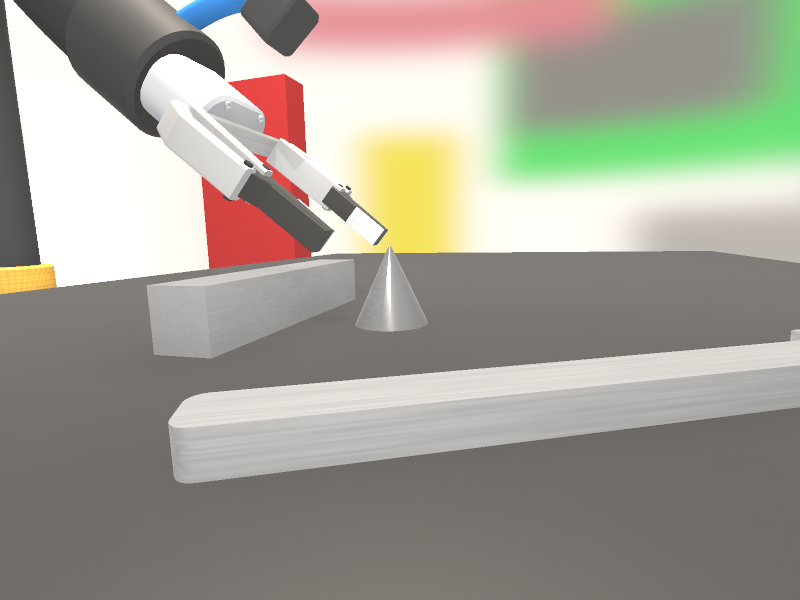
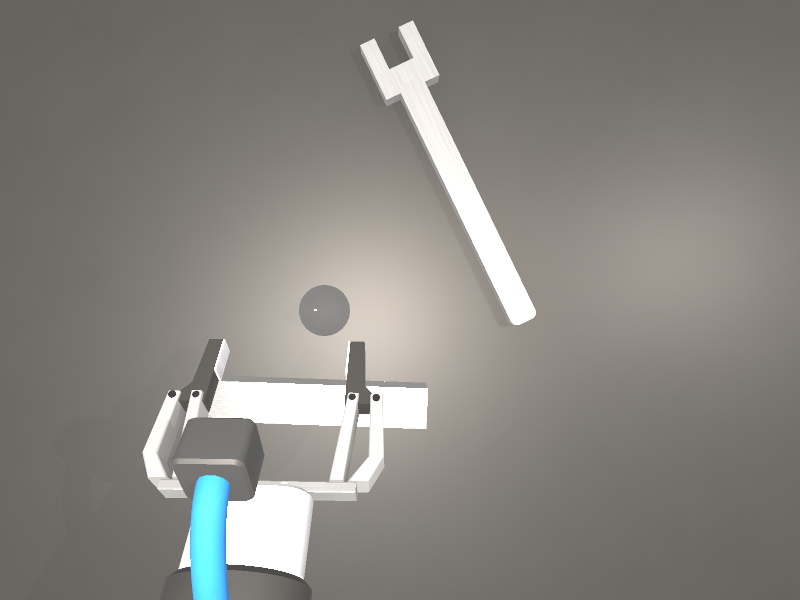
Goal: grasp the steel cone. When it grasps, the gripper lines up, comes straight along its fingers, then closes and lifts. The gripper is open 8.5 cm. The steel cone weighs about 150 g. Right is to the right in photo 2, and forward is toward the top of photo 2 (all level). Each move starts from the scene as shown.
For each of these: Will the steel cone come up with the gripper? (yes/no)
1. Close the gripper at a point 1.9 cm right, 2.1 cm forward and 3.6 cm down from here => no
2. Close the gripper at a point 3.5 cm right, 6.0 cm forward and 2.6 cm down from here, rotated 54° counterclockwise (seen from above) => no
